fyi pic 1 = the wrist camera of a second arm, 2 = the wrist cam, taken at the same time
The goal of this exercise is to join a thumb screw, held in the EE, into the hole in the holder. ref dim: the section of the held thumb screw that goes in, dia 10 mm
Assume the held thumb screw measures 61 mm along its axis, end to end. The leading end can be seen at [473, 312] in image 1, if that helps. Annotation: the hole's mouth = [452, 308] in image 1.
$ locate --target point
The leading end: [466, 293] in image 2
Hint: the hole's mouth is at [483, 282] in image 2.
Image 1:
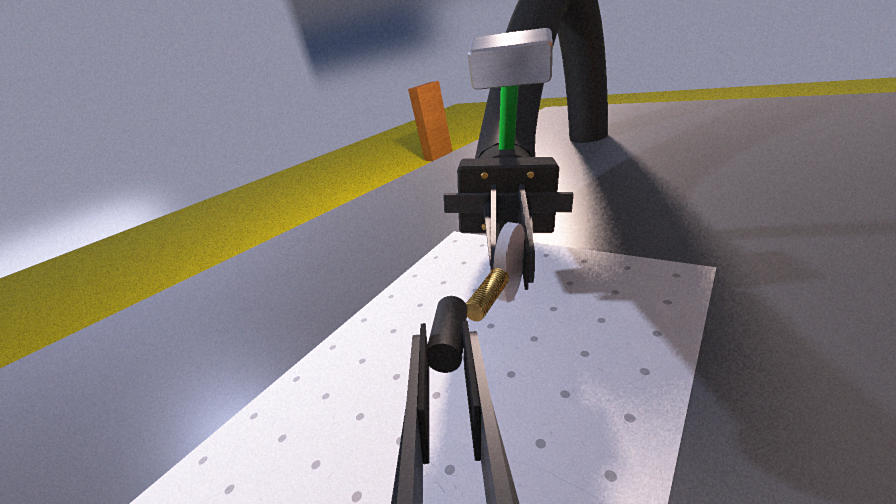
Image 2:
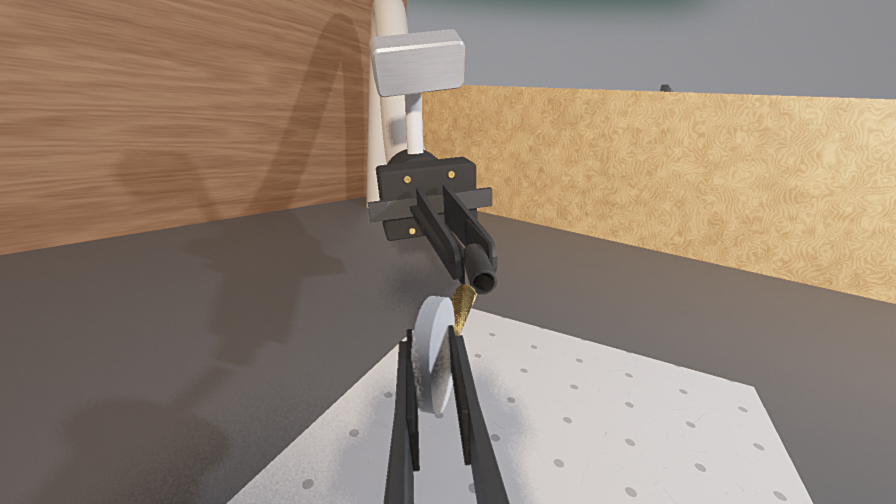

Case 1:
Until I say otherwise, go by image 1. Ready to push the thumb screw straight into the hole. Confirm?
No. Swing the thumb screw's tail end 21 degrees left and 6 degrees away from the camera, pivoting on its leading end. Move the thumb screw 9.0 mm left and 2.1 mm towards the camera. Then guide it straight in.
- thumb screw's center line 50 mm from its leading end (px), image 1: [512, 259]
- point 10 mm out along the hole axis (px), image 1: [454, 295]
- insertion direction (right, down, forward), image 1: [-0.12, 0.43, -0.90]
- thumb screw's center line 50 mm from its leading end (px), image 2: [432, 361]
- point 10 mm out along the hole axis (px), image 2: [487, 294]
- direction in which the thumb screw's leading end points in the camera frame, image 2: [0.28, -0.37, 0.88]
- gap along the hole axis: 2.3 mm
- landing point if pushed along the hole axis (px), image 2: [465, 290]
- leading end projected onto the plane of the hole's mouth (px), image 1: [473, 315]
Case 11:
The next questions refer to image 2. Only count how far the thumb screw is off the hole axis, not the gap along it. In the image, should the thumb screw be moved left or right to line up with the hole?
Right
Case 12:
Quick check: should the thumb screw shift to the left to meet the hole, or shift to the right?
It should shift to the right.
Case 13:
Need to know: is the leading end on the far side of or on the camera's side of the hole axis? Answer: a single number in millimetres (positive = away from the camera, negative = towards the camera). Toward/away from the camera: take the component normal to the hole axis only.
1.2
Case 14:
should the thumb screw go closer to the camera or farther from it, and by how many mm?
closer to the camera, 1.2 mm
